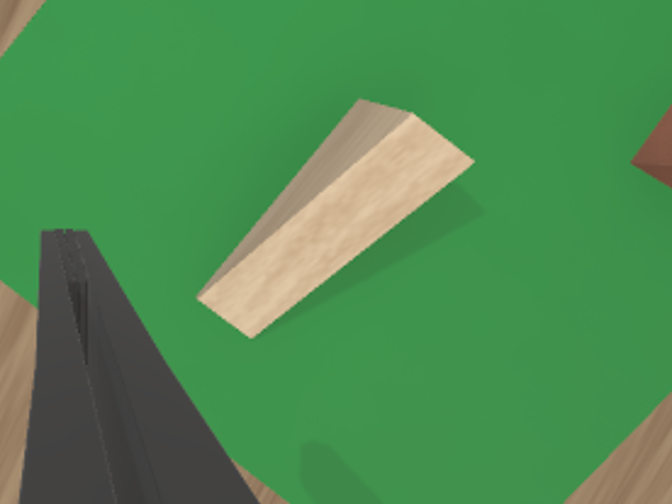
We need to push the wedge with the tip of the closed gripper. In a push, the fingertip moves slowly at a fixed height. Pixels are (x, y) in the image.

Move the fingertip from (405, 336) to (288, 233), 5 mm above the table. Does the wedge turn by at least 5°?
Yes
